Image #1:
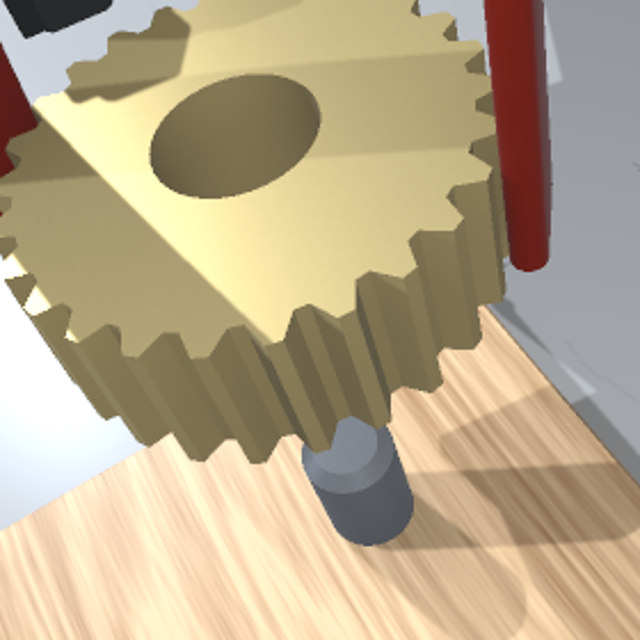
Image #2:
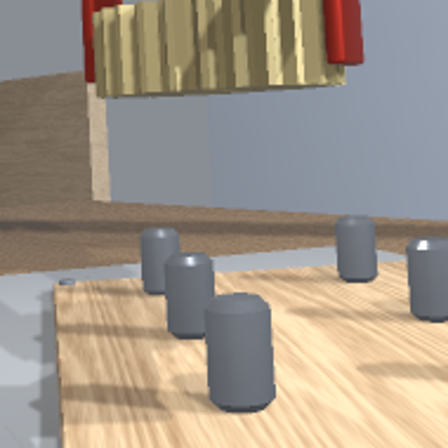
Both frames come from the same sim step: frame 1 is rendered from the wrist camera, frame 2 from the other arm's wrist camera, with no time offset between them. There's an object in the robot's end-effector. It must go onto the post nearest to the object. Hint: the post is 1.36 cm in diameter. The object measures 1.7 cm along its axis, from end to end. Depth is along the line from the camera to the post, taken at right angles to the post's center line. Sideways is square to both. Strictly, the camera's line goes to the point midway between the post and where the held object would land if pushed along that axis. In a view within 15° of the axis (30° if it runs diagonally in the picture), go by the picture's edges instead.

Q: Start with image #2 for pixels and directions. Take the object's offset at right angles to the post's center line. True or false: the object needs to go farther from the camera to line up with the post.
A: False
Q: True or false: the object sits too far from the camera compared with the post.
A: True
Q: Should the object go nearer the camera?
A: Yes
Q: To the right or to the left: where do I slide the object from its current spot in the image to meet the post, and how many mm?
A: To the right, 0.9 mm
